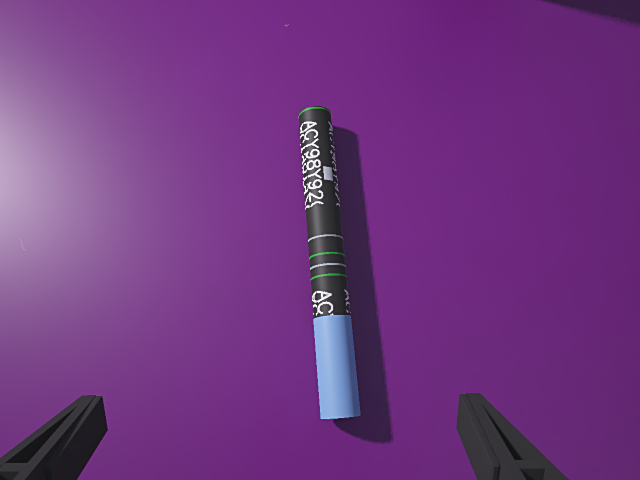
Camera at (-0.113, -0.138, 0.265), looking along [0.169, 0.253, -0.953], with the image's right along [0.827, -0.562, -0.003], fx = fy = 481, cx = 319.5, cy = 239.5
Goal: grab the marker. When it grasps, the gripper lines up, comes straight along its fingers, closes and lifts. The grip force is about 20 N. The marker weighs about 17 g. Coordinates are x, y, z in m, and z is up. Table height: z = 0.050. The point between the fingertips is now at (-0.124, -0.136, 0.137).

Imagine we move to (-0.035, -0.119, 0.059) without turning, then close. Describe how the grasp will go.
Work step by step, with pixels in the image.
Open fingertips: (344, 252) and (542, 251)
Their height above the table: 0.009 m
Way in: a finger hits the marker at (333, 271).
Answer: A finger hits the marker on the way in.
